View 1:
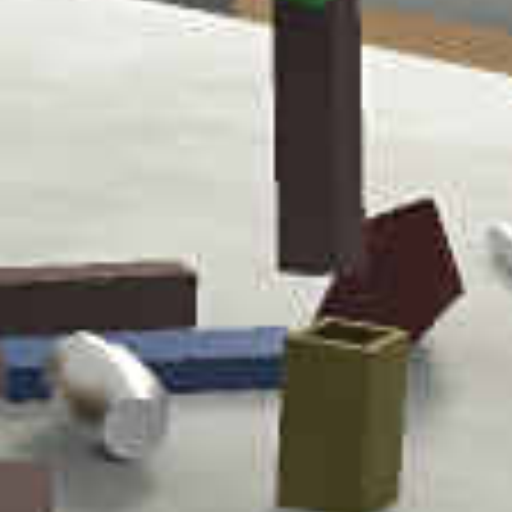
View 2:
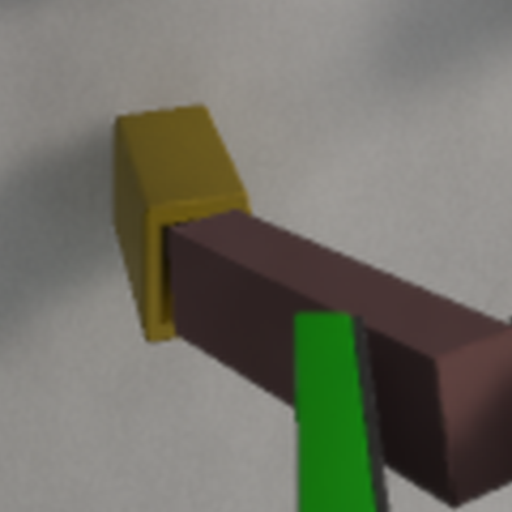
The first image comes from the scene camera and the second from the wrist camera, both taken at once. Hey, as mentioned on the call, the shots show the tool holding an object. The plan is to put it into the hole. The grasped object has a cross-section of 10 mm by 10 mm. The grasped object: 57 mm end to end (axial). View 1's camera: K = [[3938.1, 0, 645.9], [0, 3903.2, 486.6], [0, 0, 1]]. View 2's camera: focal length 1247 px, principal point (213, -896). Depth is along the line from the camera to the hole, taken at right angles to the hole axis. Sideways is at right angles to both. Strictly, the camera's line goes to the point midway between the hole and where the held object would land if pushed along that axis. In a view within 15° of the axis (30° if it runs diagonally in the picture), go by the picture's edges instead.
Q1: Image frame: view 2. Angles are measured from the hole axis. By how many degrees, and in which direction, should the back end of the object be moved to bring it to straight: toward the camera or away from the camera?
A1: 5°, away from the camera
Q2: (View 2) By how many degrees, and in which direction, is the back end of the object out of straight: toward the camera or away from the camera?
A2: 5°, toward the camera
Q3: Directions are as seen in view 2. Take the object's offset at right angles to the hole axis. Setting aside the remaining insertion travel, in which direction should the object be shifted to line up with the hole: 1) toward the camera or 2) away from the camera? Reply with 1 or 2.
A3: 2
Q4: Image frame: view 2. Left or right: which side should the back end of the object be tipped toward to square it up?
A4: Left
